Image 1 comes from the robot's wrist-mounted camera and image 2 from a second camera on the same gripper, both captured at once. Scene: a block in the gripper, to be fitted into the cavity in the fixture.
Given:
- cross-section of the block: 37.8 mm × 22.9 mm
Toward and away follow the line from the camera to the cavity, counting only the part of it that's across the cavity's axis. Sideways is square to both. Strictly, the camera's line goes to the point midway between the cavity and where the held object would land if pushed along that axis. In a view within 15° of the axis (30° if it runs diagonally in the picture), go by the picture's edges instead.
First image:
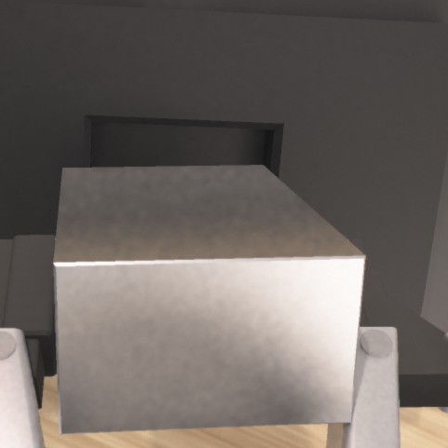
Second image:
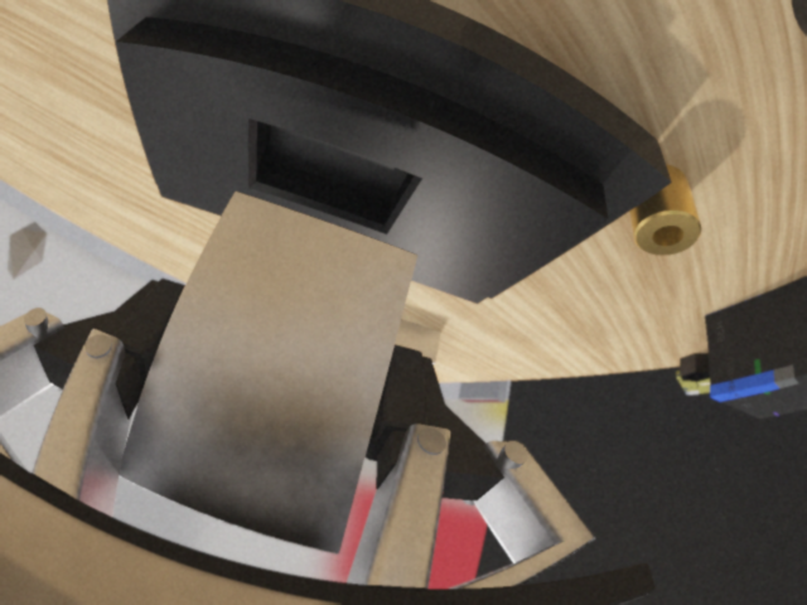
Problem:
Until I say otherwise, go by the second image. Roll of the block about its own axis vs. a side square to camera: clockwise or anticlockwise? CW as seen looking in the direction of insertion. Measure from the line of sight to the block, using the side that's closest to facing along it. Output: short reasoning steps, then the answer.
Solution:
Across its leading end, its midline runs from x=241, y=221 to x=401, y=277
Square to the camera, that would run from x=240, y=216 to x=398, y=280
So it's rolled about 6° anticlockwise
So: anticlockwise

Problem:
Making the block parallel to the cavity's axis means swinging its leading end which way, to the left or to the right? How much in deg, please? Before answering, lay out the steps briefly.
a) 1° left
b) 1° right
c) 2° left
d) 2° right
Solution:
Leading end at x=319, y=248
50 mm back along its center line: x=240, y=481
If it were straight, that would be at x=250, y=484
The difference has a component of 10.2 px to the left
At about 5.41 px/mm, that's 10.2 / 5.41 = 1.9 mm
Its back end leans asin(1.9 / 50) = 2° that way, so its leading end points to the right
So: c

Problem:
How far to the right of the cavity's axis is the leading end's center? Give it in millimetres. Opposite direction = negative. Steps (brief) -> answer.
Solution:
Leading end at x=319, y=248, cavity at x=324, y=181
Gap along the axis ≈ 20.5 mm
Pushed straight in, it lands at x=346, y=178
Its miss has a component of 18.9 px to the right
Scale that way ≈ 4.0 px/mm
Offset = 18.9 / 4.0 = 4.7 mm
So: 4.7

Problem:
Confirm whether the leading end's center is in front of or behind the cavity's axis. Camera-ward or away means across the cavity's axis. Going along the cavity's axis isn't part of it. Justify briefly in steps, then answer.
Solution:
The second image: leading end at x=319, y=248, cavity at x=324, y=181
The first image: leading end at x=163, y=224, cavity at x=180, y=183
Let g be the gap along the axis, d the offset away from the second image's camera, and s the offset to the right in the second image
s ≈ 4.7 mm
In the second image it looks 13.7 mm out along the axis: 0.79 g + 0.61 d - 0.02 s = 13.7
In the first image it looks 6.1 mm out along the axis: 0.23 g - 0.85 d - 0.47 s = 6.1
Solving: g = 20.7 mm, d = -4.2 mm
So: in front

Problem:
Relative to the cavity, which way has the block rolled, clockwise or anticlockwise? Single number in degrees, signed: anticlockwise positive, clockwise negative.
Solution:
3

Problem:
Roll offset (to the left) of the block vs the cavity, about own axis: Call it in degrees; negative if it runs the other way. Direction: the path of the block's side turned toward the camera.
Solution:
3

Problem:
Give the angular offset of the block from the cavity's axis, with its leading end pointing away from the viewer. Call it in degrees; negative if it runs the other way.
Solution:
0

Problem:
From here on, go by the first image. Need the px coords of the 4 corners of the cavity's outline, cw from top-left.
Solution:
x=91, y=123, x=275, y=131, x=265, y=240, x=88, y=233

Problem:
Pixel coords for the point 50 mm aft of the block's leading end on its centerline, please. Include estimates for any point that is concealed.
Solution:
x=202, y=329

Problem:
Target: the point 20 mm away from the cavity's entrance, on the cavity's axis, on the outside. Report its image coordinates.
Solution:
x=189, y=205

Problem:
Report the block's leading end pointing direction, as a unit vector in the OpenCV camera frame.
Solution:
[-0.08, -0.29, 0.95]

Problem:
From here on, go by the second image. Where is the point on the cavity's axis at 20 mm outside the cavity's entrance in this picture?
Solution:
x=297, y=247

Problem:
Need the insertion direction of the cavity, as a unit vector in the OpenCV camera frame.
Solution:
[0.20, -0.90, 0.39]

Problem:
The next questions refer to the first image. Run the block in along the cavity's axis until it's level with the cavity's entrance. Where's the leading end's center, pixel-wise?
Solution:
x=156, y=199
